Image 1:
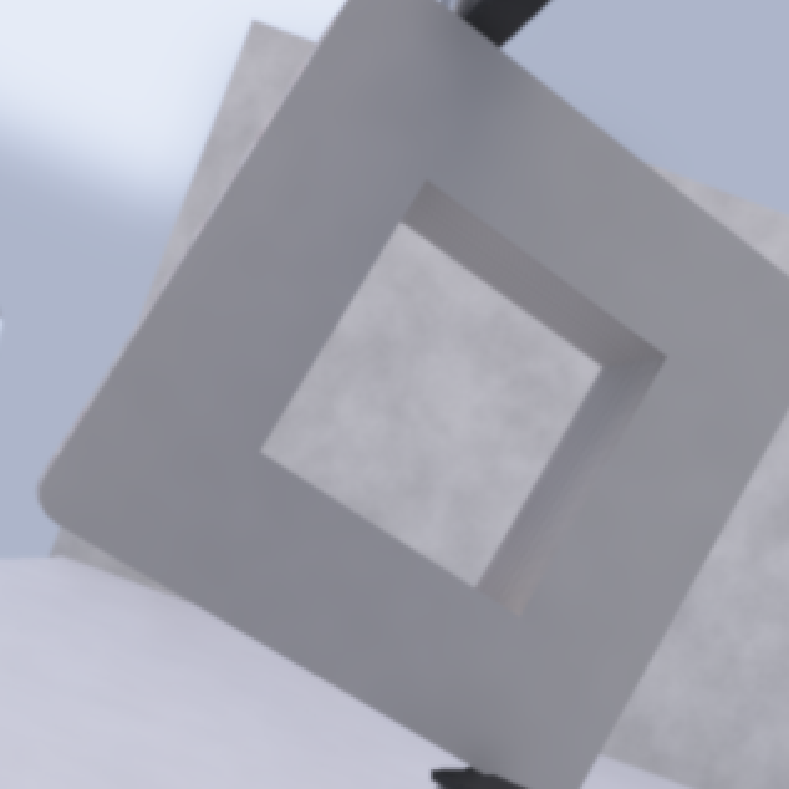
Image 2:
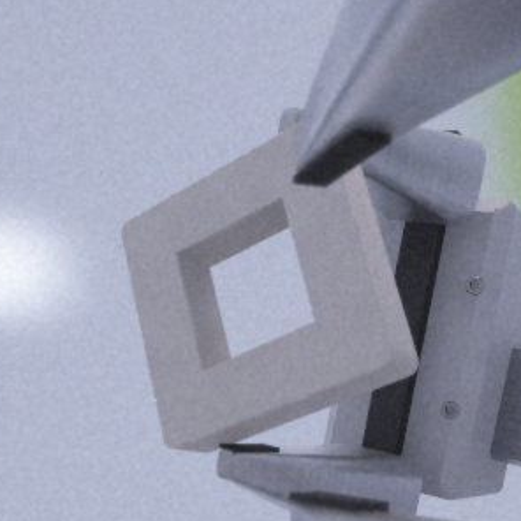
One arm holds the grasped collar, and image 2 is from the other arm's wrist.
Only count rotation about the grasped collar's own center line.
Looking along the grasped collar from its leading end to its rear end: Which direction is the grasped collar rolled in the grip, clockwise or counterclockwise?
Counterclockwise
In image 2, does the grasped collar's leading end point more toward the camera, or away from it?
Toward
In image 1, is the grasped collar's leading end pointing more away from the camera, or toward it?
Away
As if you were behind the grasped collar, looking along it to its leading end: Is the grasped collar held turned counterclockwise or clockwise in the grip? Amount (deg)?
30° clockwise
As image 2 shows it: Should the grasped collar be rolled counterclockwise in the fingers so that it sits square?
No
